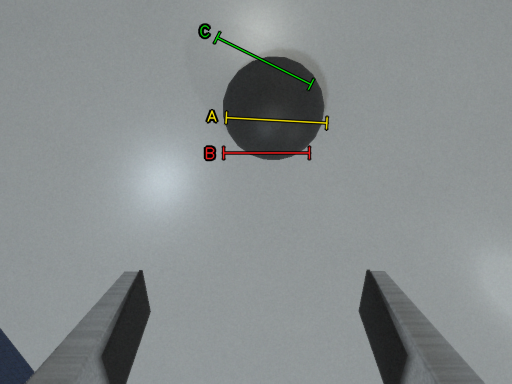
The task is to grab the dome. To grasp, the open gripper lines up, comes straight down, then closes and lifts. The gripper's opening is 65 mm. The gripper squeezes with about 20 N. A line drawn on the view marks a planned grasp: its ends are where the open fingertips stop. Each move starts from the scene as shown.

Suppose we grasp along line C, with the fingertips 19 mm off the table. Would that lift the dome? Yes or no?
No

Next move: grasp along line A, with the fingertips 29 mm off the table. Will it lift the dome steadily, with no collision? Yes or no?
No
